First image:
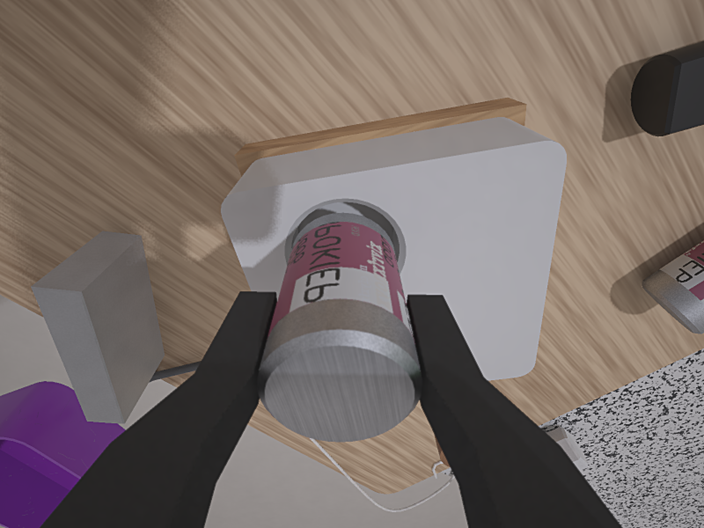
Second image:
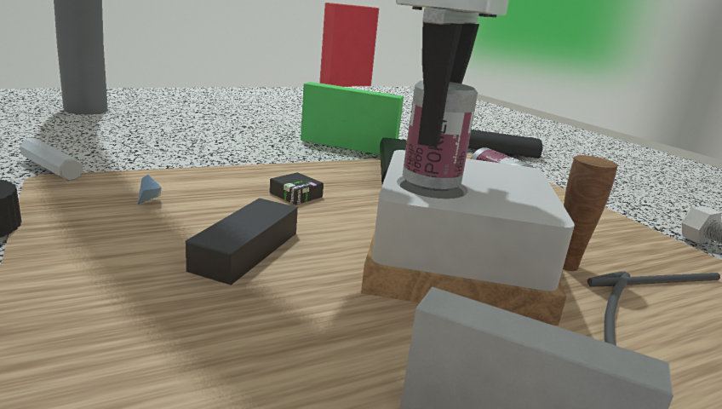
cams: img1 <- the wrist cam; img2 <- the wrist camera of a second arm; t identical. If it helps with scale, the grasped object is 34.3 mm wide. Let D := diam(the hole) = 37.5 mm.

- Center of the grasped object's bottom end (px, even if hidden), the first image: (343, 257)
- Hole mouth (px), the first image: (345, 255)
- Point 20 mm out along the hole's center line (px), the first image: (345, 290)
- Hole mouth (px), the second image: (432, 185)
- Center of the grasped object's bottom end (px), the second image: (431, 181)
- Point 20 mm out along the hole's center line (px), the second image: (437, 152)
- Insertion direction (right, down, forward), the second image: [-0.10, 0.93, 0.37]
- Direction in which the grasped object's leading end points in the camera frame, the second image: [-0.10, 0.92, 0.37]
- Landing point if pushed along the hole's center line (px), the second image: (430, 185)
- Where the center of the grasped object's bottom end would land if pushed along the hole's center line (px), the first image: (343, 253)
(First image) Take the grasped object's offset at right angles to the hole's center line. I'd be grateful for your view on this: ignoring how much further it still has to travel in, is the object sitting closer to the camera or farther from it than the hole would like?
closer
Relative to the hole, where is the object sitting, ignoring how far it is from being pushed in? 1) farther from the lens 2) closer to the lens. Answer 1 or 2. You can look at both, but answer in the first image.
2
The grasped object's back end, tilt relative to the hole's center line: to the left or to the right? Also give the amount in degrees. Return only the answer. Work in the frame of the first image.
0°
